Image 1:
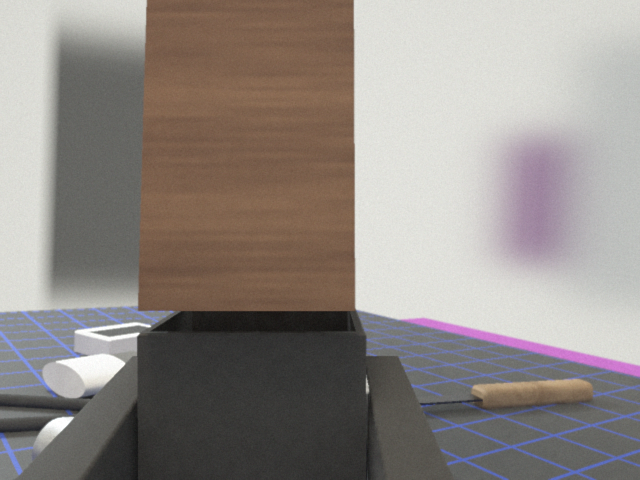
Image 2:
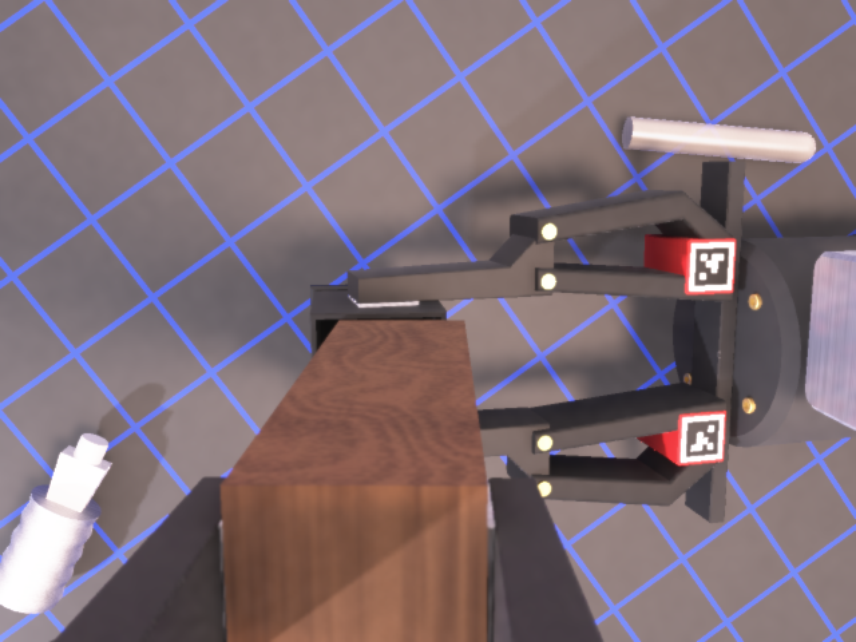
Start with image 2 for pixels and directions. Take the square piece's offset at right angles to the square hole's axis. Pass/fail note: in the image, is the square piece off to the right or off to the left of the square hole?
Off to the right
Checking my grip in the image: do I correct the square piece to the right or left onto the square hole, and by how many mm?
Left, 6 mm
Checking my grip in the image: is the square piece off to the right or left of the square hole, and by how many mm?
Right, 6 mm
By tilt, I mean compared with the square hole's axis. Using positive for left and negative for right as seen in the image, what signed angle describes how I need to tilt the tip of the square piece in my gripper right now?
7°
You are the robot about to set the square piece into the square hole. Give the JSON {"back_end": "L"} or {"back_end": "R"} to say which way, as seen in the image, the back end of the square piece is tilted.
{"back_end": "L"}
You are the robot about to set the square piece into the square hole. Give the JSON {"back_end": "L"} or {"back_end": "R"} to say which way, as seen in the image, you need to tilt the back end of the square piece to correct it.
{"back_end": "R"}
